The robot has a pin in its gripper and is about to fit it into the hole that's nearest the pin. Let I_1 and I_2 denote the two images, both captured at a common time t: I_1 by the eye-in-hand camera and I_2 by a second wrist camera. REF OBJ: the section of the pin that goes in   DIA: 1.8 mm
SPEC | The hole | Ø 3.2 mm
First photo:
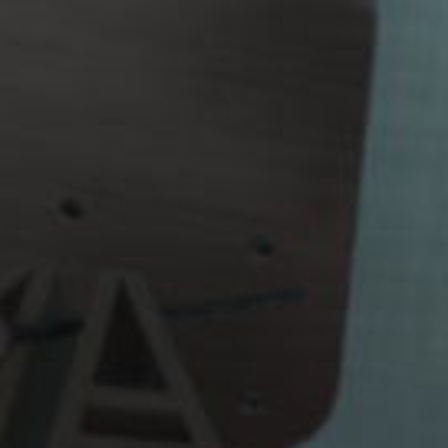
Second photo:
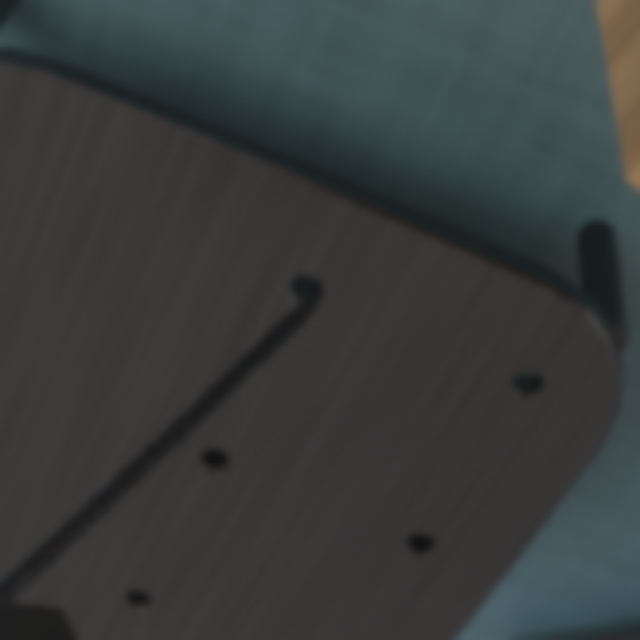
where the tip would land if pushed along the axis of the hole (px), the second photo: [333, 234]
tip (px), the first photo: [305, 293]
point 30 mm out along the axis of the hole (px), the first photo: [214, 363]
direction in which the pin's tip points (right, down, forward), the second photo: [0.69, -0.53, 0.49]
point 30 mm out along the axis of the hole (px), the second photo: [269, 474]
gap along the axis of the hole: 0.0103 m
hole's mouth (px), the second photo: [305, 290]
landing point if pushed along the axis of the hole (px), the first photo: [317, 256]
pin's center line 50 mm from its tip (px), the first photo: [120, 321]
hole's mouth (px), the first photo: [261, 247]

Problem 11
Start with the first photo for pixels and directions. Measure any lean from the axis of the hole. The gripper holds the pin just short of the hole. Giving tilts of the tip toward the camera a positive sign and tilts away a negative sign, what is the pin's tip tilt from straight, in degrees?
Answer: -21°

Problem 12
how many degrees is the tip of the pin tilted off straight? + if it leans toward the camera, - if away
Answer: -21°
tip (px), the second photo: [324, 290]
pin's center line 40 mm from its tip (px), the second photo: [61, 540]

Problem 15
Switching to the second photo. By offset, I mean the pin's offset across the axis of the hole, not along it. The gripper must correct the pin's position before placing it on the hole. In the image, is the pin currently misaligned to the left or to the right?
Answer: To the right

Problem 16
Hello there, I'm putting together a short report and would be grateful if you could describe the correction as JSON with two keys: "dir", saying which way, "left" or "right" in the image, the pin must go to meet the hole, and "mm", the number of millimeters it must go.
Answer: {"dir": "left", "mm": 1.9}
